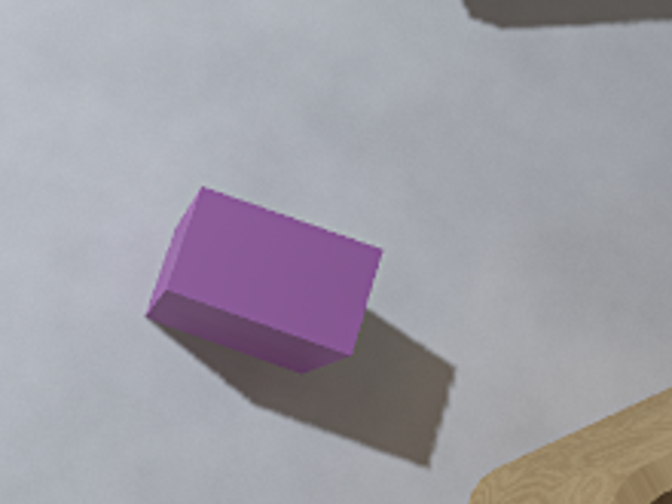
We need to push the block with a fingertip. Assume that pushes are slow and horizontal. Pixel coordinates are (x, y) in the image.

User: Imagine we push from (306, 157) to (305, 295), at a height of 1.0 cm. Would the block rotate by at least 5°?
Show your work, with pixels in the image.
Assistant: In the image, it goes mostly down.
The center of mass is at (254, 286). Projected to the push's height, it's at (244, 294).
The push's line passes right of the center of mass.
Pushing down, right of the center of mass, turns it clockwise.
Answer: Yes
